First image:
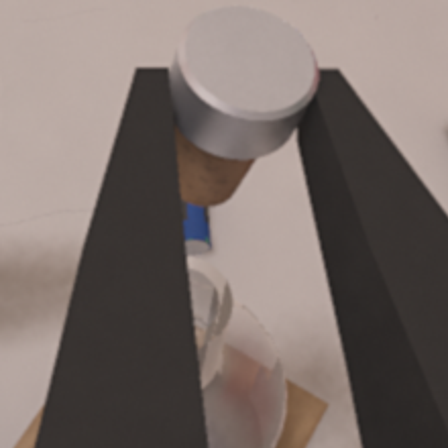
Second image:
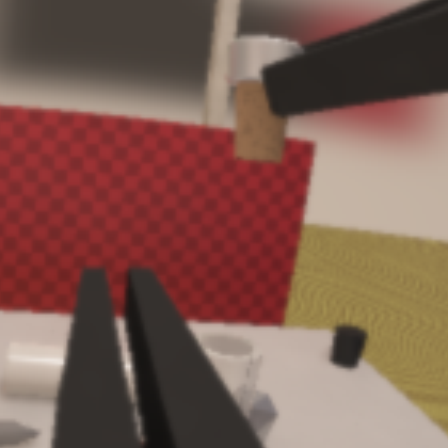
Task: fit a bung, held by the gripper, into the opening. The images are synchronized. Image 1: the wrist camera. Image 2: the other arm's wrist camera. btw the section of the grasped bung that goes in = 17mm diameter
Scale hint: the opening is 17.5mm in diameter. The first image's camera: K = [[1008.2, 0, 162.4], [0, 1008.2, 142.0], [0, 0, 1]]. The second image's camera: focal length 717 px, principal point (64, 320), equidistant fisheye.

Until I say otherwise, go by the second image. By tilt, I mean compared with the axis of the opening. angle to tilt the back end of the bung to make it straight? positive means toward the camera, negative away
+8°
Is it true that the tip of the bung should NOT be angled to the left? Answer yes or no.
no
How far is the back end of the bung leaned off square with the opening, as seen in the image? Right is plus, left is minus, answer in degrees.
-4°
